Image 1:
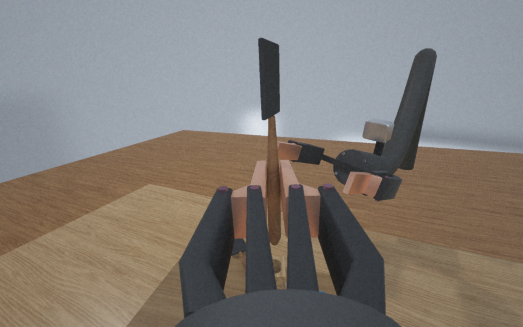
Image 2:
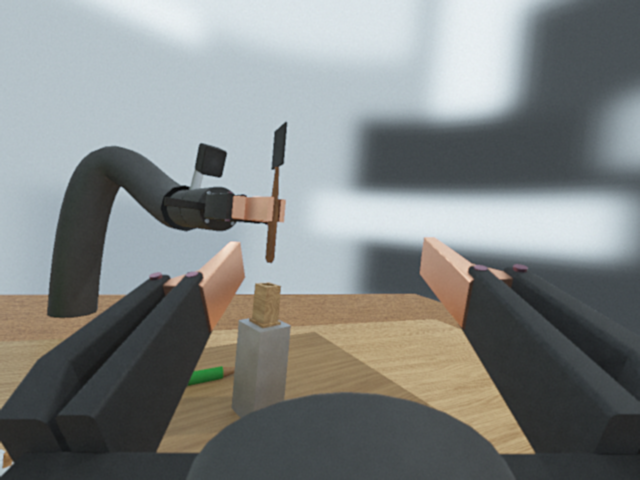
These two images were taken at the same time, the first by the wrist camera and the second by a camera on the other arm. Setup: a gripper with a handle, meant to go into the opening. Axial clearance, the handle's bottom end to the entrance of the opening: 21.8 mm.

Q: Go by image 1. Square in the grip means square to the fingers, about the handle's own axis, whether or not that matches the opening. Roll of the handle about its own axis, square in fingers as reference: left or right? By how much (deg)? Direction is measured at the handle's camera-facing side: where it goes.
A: 18 deg left
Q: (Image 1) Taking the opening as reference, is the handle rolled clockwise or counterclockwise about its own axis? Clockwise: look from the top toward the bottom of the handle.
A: Clockwise
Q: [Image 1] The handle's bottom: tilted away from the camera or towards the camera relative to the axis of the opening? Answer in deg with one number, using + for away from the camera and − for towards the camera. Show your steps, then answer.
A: Bottom at [275, 242]
50 mm back along its center line: [273, 182]
If it were straight, that would be at [273, 181]
The difference has a component of 0.3 px towards the camera
At about 0.63 px/mm, that's 0.3 / 0.63 = 0.5 mm
Its top leans asin(0.5 / 50) = 1° that way, so its bottom points away from the camera
Final answer: 1
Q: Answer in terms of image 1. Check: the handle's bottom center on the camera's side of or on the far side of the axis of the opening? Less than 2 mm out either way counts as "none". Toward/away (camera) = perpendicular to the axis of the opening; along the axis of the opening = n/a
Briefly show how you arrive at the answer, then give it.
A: Image 1: bottom at [275, 242], opening at [273, 266]
Image 2: bottom at [269, 262], opening at [268, 284]
Let g be the gap along the axis, d the offset away from image 1's camera, and s the offset to the right in image 1
s ≈ 1.4 mm
In image 1 it looks 16.3 mm out along the axis: 0.71 g + 0.7 d = 16.3
In image 2 it looks 21.1 mm out along the axis: 0.98 g - 0.15 d - 0.11 s = 21.1
Solving: g = 21.9 mm, d = 1.1 mm
Final answer: none
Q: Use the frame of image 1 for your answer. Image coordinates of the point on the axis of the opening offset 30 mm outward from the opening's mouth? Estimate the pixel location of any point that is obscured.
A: [273, 234]
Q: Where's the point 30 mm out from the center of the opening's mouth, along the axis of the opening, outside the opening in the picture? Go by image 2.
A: [270, 254]
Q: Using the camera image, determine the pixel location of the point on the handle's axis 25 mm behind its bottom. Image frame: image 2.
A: [271, 237]
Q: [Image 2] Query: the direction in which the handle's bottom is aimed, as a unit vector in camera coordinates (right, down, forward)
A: [-0.08, 1.00, 0.02]
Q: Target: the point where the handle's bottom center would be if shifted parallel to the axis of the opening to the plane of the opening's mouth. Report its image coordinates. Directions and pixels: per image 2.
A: [267, 284]
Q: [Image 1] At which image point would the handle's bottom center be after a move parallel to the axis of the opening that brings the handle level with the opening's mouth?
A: [275, 265]
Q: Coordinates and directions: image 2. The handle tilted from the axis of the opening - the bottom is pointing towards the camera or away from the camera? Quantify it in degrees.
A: 1 deg towards
